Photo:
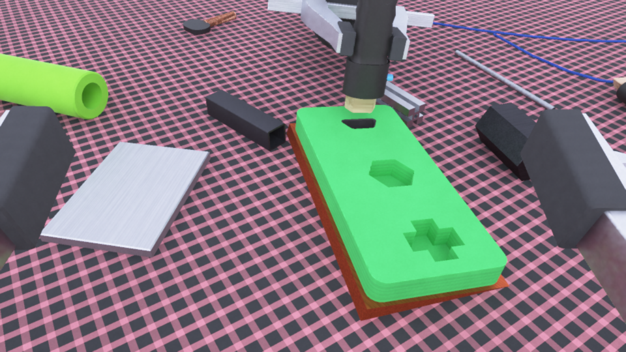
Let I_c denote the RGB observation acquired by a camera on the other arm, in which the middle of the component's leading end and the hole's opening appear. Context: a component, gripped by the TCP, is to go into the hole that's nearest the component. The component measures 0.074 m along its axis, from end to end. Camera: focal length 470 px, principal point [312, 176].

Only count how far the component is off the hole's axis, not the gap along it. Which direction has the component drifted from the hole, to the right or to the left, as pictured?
It has drifted to the left.
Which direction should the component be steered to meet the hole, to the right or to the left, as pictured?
It should be steered to the right.
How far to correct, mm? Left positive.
-2 mm
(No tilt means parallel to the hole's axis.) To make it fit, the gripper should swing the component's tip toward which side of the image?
Left
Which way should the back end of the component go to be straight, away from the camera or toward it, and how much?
Toward the camera, 4 degrees.
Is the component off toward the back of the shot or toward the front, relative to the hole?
Toward the back
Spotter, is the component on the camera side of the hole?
No
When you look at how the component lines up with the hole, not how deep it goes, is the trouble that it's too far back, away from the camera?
Yes
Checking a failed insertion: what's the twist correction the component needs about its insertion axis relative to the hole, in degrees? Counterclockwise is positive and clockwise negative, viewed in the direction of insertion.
8°
